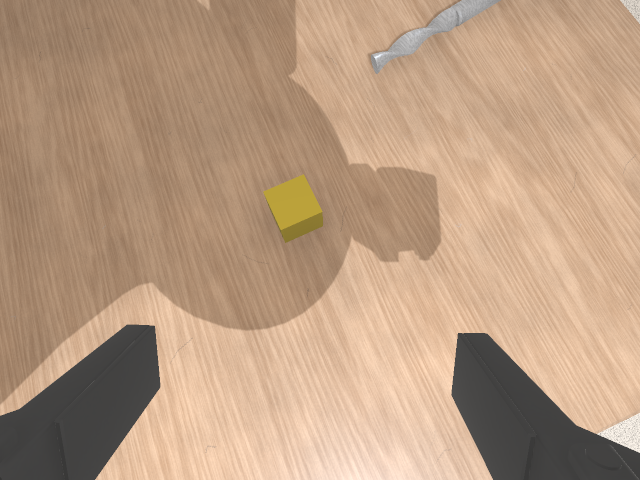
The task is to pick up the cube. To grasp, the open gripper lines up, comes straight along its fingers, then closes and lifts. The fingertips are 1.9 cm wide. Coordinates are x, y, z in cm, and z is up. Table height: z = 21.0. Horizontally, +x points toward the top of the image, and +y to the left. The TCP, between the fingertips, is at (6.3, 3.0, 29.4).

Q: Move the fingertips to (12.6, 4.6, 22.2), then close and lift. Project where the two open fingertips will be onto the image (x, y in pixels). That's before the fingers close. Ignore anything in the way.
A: (200, 226) and (362, 229)

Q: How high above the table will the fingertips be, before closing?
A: 1.2 cm

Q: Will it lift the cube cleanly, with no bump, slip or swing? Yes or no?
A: Yes

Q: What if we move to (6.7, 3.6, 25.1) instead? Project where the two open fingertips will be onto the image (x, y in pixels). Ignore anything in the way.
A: (188, 347) and (400, 352)

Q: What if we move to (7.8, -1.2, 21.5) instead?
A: (315, 324) and (485, 328)

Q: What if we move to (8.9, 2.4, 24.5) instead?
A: (227, 293) and (423, 297)
